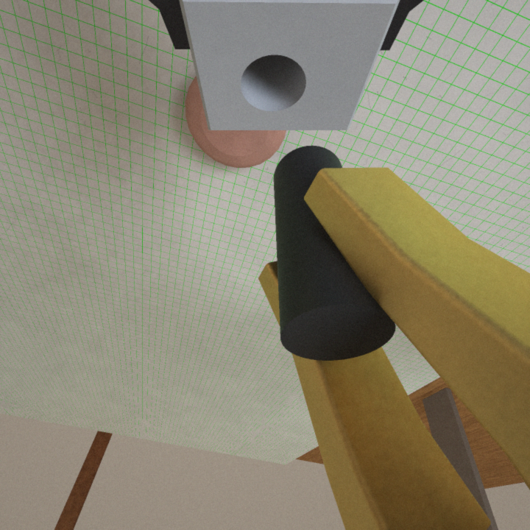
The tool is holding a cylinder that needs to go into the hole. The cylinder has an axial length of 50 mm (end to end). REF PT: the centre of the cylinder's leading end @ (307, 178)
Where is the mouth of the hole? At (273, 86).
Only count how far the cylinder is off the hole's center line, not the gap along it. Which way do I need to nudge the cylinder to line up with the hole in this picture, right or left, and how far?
Left, 8.9 mm
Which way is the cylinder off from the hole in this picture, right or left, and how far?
Right, 8.9 mm
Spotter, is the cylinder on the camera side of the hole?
No
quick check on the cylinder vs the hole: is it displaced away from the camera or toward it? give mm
away from the camera, 3.9 mm
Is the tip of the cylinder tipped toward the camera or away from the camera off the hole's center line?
away
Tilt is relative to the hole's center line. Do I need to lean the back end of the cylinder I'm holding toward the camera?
No.
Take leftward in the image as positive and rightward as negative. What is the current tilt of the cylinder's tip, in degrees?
2°
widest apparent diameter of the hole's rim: 66 px
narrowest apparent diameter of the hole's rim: 56 px
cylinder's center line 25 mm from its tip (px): (318, 238)
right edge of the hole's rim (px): (306, 82)
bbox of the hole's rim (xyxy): [240, 55, 306, 111]
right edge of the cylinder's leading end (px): (342, 175)
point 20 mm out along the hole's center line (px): (274, 140)
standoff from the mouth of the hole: 30.7 mm
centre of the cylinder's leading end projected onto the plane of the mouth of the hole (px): (302, 93)
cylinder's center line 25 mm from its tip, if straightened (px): (313, 262)
